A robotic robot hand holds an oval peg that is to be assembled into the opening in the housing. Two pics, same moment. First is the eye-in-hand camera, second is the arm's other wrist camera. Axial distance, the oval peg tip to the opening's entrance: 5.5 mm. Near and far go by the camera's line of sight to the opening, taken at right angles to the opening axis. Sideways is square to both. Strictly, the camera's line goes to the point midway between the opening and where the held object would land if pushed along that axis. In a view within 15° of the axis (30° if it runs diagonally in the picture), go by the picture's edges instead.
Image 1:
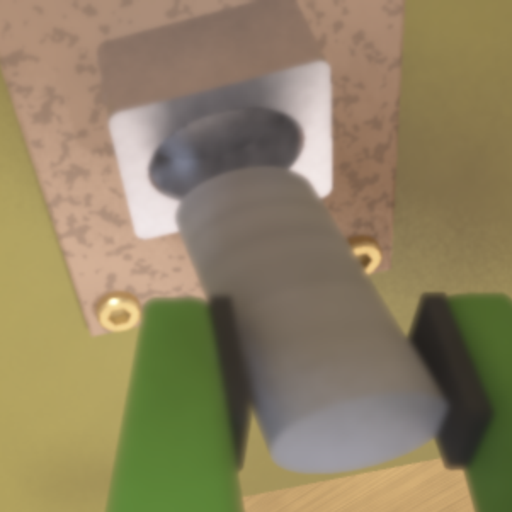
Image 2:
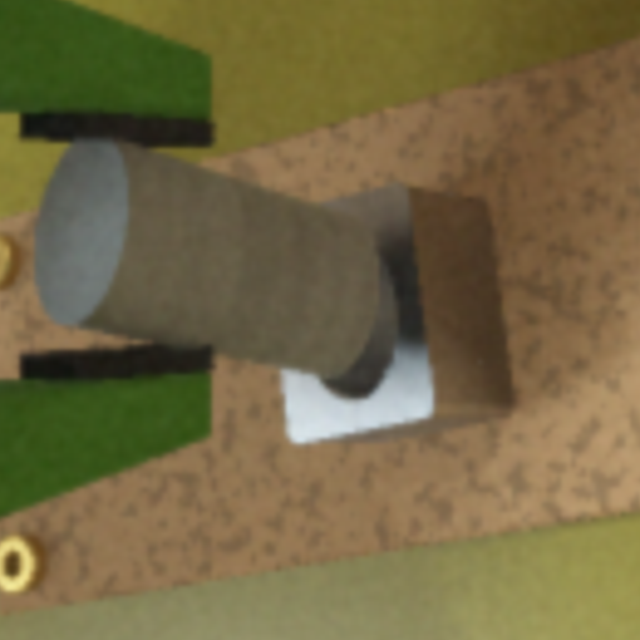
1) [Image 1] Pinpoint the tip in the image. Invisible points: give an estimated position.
(245, 207)

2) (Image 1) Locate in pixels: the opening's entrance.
(225, 157)

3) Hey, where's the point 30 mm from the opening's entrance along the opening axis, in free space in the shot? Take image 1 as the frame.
(287, 354)

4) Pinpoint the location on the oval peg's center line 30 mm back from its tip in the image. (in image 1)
(347, 409)

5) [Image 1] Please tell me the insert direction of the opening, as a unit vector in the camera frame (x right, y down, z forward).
[-0.08, -0.77, 0.63]

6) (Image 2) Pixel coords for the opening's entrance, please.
(347, 313)

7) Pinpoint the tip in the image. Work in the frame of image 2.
(337, 295)

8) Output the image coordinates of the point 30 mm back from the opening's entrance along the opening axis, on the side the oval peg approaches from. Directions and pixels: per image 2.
(133, 292)

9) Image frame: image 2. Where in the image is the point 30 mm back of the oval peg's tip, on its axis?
(107, 235)

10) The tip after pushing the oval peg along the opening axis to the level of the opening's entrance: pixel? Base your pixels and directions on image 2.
(371, 299)

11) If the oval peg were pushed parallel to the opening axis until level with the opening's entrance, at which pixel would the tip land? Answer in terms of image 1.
(235, 177)

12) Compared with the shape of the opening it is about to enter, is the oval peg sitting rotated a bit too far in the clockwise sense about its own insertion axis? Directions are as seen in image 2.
Yes

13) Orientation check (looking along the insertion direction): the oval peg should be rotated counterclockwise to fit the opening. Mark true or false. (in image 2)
True

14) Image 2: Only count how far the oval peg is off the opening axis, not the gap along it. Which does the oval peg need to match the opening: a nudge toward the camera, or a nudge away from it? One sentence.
It needs a nudge away from the camera.

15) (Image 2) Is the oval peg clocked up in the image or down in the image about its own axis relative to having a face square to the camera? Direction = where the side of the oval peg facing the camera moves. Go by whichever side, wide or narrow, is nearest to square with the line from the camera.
up

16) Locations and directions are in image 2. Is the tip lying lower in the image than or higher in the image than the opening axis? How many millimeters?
higher, 2 mm

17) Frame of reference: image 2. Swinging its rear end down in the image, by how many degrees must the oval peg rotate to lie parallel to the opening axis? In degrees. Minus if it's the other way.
5

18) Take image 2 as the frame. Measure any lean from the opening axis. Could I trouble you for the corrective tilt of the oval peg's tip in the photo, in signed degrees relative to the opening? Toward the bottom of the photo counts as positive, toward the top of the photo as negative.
-5°

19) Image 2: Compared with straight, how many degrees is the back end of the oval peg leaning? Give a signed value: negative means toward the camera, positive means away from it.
+2°

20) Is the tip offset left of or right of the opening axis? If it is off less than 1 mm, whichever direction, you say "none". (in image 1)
none
